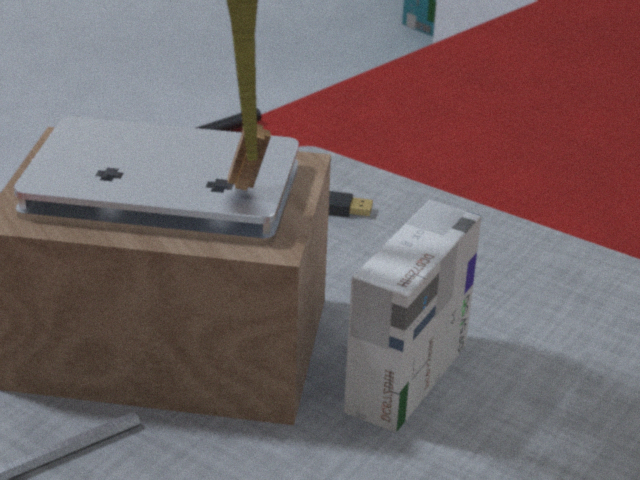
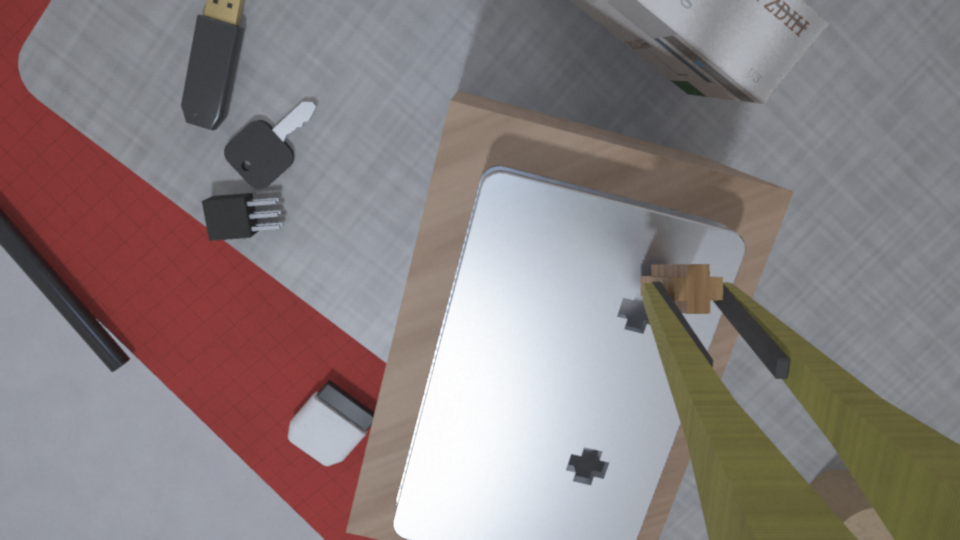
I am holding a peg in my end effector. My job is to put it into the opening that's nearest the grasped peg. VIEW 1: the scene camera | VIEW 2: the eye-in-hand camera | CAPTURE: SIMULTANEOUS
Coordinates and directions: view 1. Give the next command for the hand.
Swing the peg's back end 16 deg left and 2 deg away from the camera, pivoting on its tip. Turn it 15 deg clockwise, as seen from its back end. Shift the peg 9.0 mm left and 3.7 mm away from the camera. Then slide it straight in.
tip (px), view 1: x=240, y=182
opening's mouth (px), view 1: x=219, y=185
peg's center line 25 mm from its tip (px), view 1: x=256, y=134
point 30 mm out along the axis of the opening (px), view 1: x=218, y=124
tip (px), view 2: x=661, y=285
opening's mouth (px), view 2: x=640, y=312
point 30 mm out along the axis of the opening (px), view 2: x=669, y=355
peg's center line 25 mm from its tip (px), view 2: x=695, y=288
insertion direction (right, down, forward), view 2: [-0.01, -0.28, 0.96]
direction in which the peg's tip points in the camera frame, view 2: [-0.06, -0.01, 1.00]
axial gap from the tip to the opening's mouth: 3.7 mm
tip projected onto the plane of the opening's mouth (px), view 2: x=657, y=281
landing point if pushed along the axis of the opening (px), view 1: x=240, y=189
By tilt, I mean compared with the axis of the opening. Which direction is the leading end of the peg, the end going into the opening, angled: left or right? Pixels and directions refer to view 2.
left
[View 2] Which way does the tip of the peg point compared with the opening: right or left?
Left
